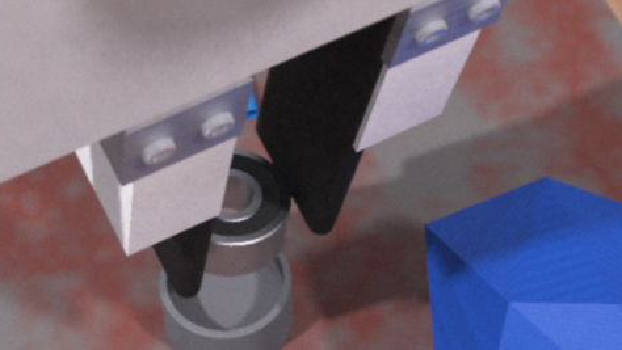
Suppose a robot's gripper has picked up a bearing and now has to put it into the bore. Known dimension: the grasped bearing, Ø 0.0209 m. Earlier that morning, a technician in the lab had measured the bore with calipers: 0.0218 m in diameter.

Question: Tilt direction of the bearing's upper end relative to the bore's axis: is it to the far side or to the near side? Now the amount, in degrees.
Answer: 3° to the far side
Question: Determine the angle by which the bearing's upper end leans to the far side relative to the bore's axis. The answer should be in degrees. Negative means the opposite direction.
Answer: 3
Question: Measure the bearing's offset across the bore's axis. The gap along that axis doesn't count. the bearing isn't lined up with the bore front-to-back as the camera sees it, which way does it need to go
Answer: back, away from the camera
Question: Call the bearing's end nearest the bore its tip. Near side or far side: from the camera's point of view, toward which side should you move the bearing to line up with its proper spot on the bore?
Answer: Far side
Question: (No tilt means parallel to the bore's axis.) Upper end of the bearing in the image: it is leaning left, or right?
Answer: right
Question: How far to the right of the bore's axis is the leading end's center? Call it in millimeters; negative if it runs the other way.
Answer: 1
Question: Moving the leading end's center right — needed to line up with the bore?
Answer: no
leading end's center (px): (226, 226)
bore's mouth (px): (225, 278)
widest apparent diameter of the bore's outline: 118 px
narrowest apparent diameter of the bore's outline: 100 px
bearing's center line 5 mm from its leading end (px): (228, 208)
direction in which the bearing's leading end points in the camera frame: [-0.07, 0.71, 0.70]
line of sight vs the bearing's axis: 38°
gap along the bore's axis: 23 mm
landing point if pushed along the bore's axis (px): (231, 299)
